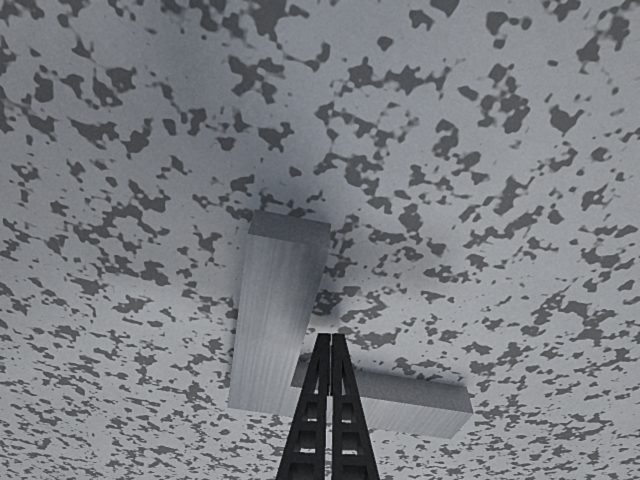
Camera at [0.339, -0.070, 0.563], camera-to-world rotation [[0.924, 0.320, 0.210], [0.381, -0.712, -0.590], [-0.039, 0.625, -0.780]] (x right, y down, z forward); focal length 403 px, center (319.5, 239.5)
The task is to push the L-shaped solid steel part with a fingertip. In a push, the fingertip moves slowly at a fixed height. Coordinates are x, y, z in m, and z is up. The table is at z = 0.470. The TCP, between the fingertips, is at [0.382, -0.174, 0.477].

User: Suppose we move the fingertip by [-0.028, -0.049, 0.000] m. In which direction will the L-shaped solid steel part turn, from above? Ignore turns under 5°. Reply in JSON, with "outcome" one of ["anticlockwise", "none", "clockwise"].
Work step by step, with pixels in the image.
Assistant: The push goes from [331, 339] to [218, 391].
In the image, it goes mostly left.
The center of mass is at [321, 364].
The push's line passes above the center of mass.
Pushing left, above the center of mass, turns it counterclockwise.
Answer: {"outcome": "anticlockwise"}
